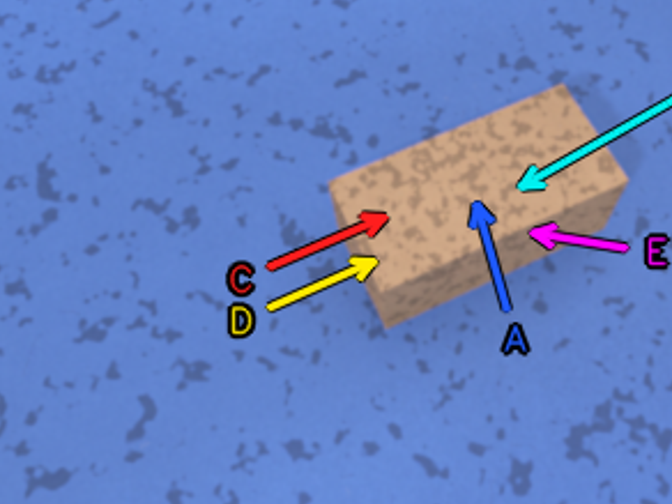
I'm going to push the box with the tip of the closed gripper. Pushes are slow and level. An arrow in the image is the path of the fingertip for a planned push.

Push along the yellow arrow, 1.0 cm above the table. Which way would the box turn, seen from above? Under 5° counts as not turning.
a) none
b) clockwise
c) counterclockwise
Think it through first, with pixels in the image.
The push goes from [270, 307] to [373, 261].
In the image, it goes mostly right.
The center of mass is at [474, 206]. Projected to the push's height, it's at [472, 217].
The push's line passes through the center of mass.
Pushing right, through the center of mass, slides it with almost no turn.
Answer: a
